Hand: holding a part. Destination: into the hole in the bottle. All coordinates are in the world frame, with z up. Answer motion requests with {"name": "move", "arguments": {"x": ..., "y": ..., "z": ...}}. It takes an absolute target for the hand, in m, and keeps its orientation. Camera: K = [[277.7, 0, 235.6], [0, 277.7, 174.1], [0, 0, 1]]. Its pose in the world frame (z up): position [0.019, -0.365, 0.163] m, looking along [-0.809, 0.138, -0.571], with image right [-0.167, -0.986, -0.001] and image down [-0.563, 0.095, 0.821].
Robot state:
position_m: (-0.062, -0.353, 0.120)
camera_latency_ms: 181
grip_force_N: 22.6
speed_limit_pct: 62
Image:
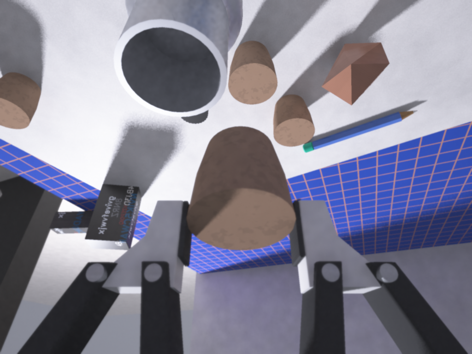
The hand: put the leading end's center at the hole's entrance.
{"name": "move", "arguments": {"x": -0.032, "y": -0.336, "z": 0.110}}

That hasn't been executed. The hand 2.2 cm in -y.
{"name": "move", "arguments": {"x": -0.062, "y": -0.375, "z": 0.120}}
